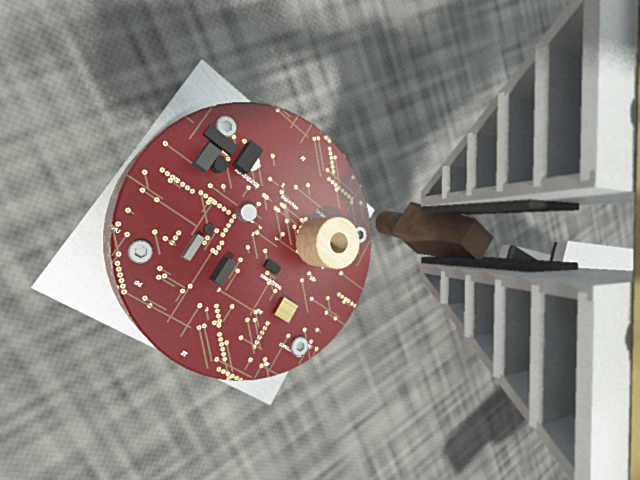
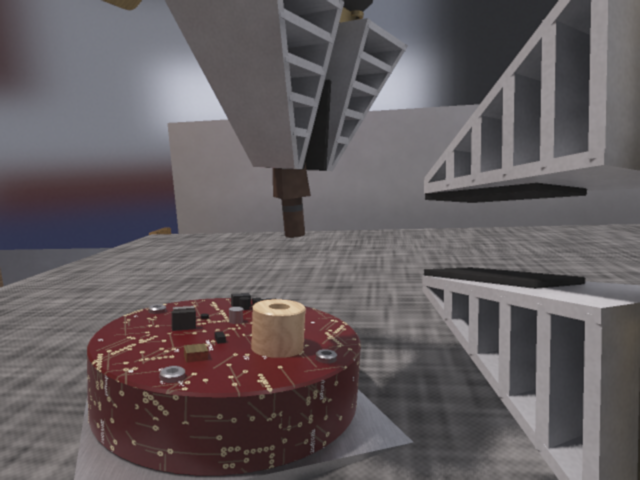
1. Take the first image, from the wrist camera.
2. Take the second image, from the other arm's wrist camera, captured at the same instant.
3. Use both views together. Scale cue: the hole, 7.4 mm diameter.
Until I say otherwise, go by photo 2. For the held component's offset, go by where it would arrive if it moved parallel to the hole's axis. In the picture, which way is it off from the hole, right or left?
right
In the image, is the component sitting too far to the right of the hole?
Yes
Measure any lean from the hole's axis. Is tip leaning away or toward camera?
away
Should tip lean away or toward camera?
toward
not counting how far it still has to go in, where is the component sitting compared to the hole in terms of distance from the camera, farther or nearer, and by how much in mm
farther, 5.1 mm
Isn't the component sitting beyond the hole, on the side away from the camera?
Yes
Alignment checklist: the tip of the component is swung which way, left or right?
right
